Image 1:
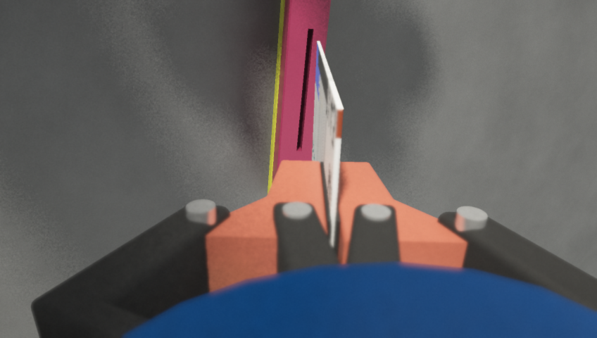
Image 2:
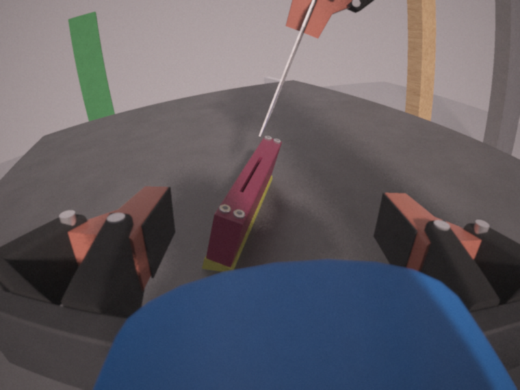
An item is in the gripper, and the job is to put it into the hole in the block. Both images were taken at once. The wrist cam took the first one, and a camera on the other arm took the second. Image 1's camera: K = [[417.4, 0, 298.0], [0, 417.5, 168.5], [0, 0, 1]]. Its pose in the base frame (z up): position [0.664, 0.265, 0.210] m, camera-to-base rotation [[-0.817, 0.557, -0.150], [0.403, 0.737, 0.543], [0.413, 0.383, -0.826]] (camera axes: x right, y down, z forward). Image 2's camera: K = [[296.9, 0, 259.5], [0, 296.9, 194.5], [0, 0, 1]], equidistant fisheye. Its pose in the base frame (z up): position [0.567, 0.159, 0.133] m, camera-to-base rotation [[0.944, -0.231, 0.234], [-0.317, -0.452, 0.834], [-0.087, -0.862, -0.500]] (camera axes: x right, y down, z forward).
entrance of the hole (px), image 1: x=304, y=93
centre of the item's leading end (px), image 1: x=314, y=117
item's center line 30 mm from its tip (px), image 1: x=318, y=146
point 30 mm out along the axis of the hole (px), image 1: x=312, y=110
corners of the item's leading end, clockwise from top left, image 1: x=316, y=45, x=319, y=45, x=313, y=181, x=310, y=181
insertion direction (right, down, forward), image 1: [-0.08, -0.39, 0.92]
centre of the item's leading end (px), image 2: x=266, y=122
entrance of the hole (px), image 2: x=252, y=172
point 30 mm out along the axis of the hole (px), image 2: x=263, y=134
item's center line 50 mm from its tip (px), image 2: x=294, y=50
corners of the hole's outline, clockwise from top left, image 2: x=259, y=156, x=262, y=157, x=243, y=192, x=239, y=191
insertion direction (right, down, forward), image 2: [-0.24, 0.80, 0.55]
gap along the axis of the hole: 38.8 mm
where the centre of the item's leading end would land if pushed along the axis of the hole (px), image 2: x=252, y=172
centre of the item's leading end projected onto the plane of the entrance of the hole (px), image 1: x=304, y=94
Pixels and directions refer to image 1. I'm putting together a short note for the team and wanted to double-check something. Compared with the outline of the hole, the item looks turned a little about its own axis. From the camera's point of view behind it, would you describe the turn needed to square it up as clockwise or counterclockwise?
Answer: Clockwise
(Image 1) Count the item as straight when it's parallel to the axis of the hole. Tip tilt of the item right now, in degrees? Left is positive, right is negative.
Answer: -5°
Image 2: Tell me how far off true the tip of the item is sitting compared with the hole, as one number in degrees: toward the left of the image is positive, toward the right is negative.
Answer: 5°
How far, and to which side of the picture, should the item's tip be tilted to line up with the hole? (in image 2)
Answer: 5° to the right
